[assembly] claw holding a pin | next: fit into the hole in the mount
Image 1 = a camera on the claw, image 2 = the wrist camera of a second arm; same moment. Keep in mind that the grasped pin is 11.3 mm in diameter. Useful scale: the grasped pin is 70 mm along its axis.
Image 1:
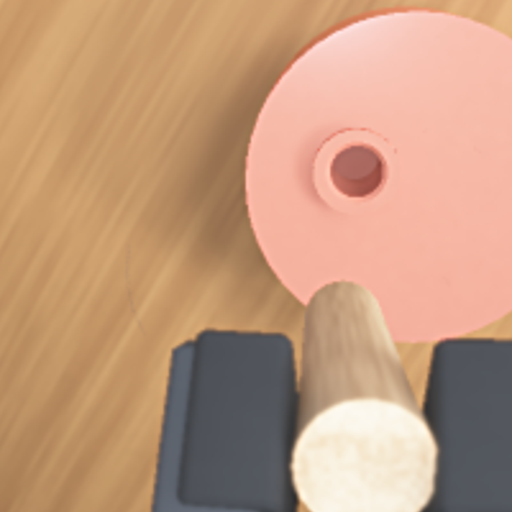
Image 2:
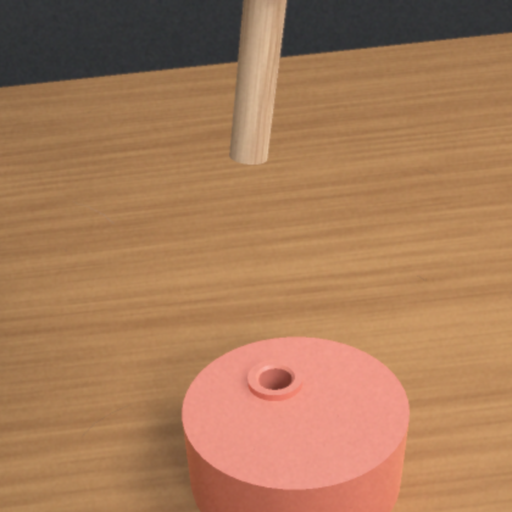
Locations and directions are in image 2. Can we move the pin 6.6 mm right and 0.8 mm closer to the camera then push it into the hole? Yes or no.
No. Tilt the pin's tail end 8° left and 6° closer to the camera, pivoting on its tip. Then make that move, and slide it straight in.

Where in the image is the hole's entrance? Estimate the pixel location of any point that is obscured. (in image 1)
(356, 172)

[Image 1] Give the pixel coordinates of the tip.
(342, 317)

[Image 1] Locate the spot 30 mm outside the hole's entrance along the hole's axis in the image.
(361, 202)

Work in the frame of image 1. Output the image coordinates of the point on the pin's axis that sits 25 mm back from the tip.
(348, 352)

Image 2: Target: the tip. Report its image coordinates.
(248, 157)

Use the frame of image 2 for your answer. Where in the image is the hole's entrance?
(275, 376)

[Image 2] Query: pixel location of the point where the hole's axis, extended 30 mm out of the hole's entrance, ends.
(273, 309)

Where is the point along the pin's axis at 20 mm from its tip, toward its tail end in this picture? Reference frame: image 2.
(255, 86)

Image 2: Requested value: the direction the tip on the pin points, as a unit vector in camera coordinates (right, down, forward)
[-0.09, 0.76, 0.64]

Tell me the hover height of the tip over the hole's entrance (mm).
84.4

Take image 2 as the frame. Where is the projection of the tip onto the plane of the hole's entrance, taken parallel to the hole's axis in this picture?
(257, 376)

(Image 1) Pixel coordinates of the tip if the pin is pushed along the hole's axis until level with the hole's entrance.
(336, 192)

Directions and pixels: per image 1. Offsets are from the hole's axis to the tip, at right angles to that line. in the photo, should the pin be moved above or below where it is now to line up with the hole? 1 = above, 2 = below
1

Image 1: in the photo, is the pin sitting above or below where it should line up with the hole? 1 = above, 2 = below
2
